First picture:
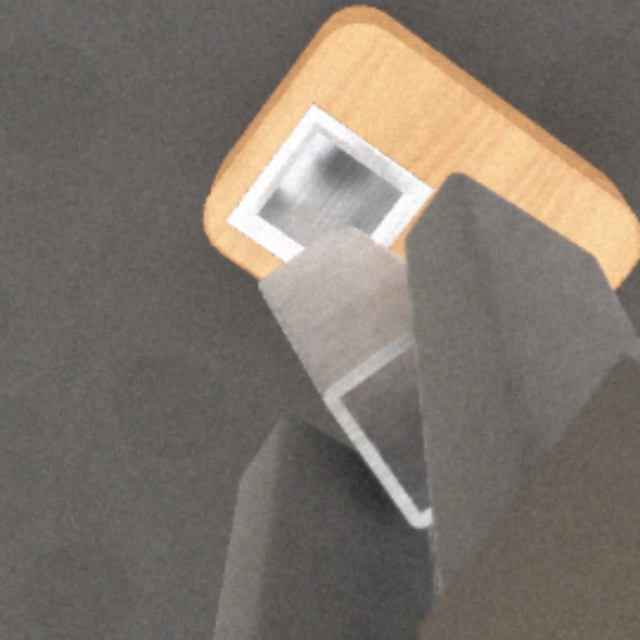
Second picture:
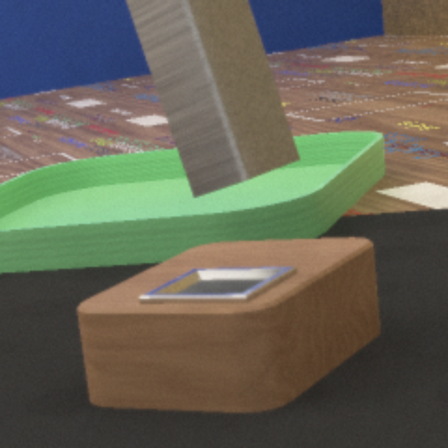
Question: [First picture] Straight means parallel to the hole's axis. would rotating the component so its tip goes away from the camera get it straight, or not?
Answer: no

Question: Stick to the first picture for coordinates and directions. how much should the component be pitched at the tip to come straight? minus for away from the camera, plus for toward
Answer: +12°

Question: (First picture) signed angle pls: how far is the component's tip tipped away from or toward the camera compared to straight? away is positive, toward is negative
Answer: +12°

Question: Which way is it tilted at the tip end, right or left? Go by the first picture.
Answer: left

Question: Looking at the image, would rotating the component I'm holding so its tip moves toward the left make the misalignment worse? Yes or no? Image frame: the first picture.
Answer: Yes

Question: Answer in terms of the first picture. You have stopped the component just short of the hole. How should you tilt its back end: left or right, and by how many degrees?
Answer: Left, 8°

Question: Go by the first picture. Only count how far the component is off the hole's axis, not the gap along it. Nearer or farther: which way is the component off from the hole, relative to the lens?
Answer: Farther

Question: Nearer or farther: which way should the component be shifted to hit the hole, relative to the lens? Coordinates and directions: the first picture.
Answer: Nearer

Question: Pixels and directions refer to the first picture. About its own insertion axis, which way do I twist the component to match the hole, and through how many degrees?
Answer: Counterclockwise, through 20 degrees.

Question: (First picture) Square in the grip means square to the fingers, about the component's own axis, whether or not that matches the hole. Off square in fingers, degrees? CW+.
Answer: +24°

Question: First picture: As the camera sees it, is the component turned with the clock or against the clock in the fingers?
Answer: with

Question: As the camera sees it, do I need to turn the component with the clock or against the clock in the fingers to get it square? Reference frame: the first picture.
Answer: against

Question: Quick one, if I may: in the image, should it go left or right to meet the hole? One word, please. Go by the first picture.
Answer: left

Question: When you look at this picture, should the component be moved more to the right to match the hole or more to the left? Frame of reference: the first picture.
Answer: left

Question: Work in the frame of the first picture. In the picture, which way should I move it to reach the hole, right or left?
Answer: left
